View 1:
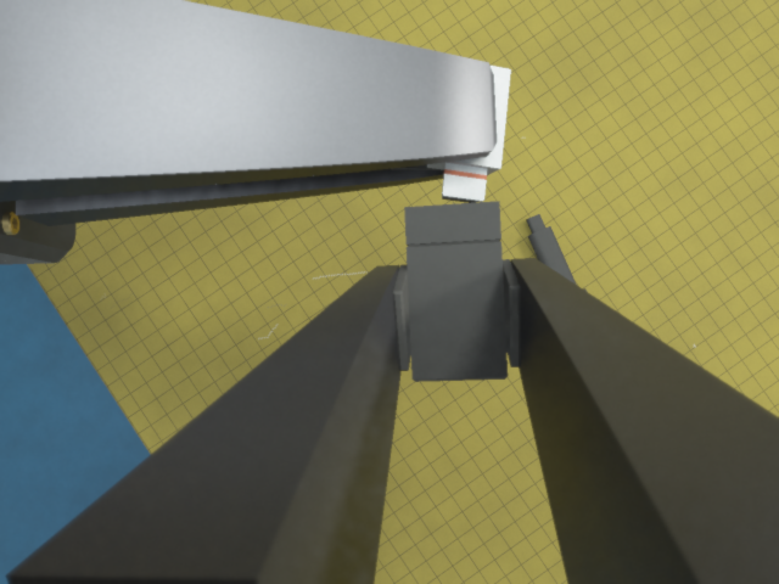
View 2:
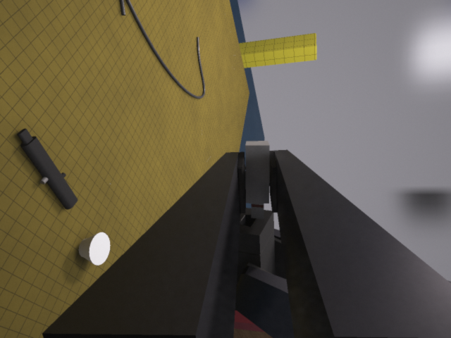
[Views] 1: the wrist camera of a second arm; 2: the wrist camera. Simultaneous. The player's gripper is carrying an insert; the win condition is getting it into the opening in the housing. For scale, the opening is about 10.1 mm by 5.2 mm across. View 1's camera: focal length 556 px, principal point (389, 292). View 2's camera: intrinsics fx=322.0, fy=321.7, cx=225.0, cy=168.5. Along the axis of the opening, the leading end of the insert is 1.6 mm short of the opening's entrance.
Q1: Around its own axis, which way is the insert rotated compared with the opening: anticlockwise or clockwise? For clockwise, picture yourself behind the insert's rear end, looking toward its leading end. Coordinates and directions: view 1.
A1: anticlockwise

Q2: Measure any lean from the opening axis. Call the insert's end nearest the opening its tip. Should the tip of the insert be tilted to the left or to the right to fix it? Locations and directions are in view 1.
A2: The tip should be tilted to the right.

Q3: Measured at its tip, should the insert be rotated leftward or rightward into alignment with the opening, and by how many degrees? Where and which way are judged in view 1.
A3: Rightward, 8°

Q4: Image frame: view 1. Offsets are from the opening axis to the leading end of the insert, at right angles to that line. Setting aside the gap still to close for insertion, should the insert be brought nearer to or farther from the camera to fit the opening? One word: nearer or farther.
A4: farther

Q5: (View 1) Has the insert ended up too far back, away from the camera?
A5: No
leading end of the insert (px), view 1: (459, 199)
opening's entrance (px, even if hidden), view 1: (451, 209)
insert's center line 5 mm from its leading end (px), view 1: (462, 177)
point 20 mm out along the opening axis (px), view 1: (447, 123)
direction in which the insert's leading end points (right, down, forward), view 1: [-0.10, 1.00, -0.01]
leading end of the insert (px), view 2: (257, 215)
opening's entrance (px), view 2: (248, 219)
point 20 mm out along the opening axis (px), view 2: (245, 173)
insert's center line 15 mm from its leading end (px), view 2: (257, 178)
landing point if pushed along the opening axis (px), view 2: (257, 218)
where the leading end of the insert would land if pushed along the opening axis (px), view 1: (460, 206)

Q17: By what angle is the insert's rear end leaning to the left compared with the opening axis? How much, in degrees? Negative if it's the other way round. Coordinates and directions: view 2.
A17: -2

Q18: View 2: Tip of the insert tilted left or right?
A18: Left
